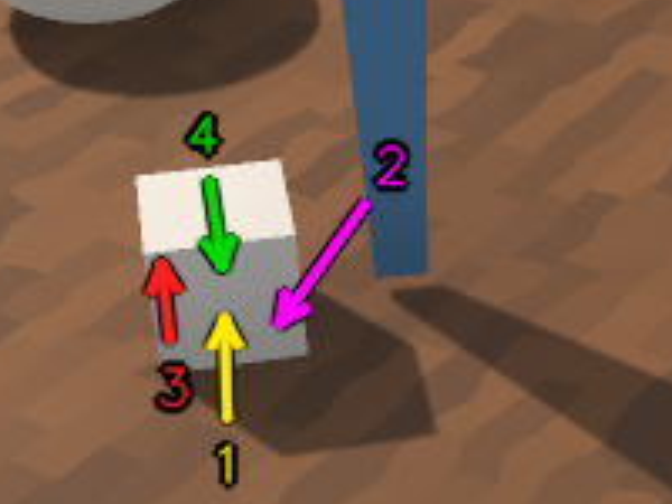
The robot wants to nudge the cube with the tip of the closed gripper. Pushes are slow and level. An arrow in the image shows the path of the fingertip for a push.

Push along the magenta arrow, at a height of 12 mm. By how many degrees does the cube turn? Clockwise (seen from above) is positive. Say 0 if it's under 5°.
23
